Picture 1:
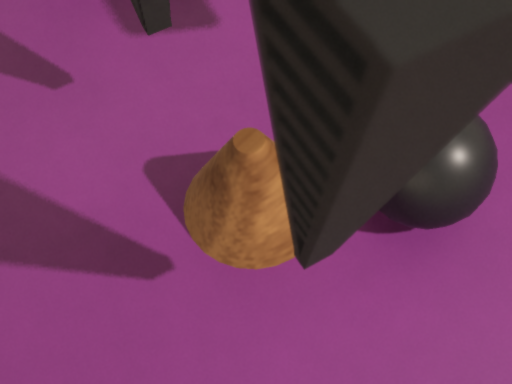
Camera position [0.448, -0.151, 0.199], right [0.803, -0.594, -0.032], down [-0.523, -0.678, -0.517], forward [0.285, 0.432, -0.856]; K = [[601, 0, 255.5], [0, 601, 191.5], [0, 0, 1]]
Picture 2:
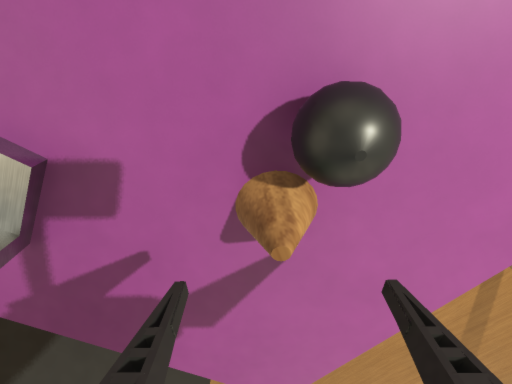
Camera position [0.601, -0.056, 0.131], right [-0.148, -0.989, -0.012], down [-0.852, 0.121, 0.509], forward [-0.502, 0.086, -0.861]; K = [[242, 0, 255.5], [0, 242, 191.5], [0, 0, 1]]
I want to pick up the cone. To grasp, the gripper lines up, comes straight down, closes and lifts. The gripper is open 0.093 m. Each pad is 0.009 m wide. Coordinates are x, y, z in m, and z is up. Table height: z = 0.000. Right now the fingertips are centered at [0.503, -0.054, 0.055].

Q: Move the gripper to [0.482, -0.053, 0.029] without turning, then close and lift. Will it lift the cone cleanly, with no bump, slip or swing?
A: No.

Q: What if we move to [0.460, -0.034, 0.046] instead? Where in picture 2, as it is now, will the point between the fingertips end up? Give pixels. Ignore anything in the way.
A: [255, 323]

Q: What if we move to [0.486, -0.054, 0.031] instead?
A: [283, 271]

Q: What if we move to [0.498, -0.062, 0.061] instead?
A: [303, 301]

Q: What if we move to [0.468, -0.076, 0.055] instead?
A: [330, 325]

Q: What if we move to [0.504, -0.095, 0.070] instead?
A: [386, 308]
